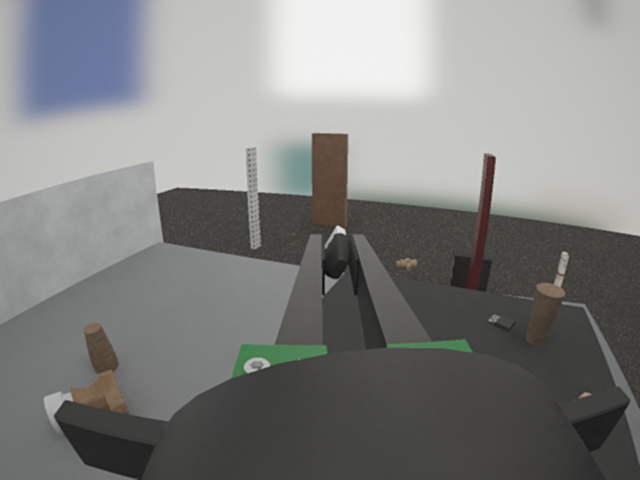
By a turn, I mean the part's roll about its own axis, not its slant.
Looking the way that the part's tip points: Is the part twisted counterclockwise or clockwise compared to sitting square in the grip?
clockwise
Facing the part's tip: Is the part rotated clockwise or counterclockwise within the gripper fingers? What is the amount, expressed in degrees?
29.6° counterclockwise
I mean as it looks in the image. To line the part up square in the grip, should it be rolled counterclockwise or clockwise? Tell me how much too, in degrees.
29.6° counterclockwise
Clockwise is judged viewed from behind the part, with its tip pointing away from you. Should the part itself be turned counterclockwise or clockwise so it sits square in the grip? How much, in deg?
29.6° counterclockwise
